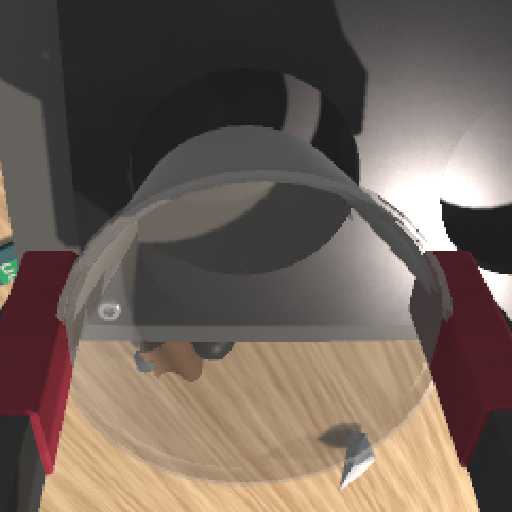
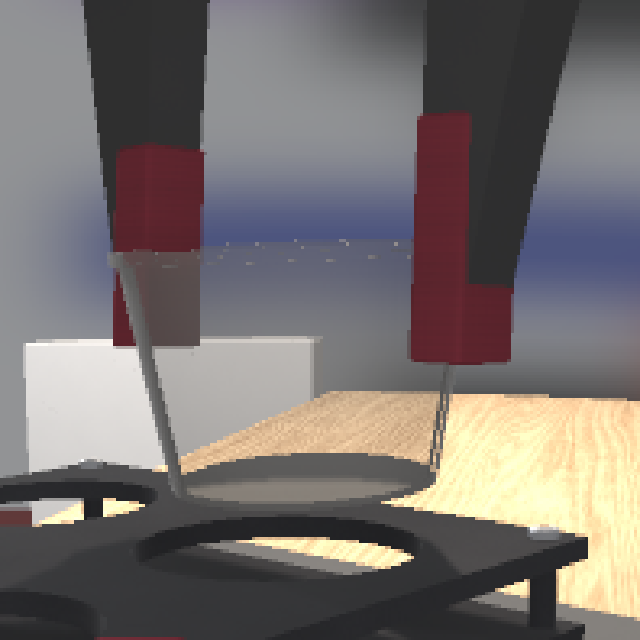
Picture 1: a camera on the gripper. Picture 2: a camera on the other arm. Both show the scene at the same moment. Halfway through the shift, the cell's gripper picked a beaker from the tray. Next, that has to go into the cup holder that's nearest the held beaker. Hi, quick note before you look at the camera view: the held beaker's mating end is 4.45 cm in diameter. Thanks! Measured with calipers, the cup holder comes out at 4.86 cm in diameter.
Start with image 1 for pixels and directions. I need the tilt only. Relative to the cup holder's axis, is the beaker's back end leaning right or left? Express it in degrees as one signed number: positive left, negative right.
0
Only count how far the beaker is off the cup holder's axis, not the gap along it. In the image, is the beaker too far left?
Yes
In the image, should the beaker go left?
No
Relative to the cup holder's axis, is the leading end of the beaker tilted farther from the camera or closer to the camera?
Farther
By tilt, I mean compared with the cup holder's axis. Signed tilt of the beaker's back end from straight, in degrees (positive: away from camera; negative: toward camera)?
-2°
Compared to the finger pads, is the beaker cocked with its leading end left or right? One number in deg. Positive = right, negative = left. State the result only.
0
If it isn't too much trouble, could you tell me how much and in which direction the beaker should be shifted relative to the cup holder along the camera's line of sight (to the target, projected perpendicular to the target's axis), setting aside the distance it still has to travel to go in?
6 mm toward the camera
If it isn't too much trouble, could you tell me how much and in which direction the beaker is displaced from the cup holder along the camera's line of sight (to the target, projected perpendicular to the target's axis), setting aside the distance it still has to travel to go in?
6 mm away from the camera
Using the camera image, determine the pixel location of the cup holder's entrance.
[245, 179]
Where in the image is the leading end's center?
[244, 230]
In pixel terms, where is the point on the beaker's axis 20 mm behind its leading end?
[249, 285]
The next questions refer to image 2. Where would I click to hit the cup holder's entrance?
[277, 544]
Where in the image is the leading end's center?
[304, 480]
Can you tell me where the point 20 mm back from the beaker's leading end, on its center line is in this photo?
[300, 362]
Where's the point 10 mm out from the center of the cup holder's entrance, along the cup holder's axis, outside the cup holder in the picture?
[275, 485]
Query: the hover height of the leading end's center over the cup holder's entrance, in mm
10
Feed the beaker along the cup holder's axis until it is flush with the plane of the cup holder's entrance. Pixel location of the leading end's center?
[305, 538]
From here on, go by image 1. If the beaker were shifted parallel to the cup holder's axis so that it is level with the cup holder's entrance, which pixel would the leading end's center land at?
[241, 206]
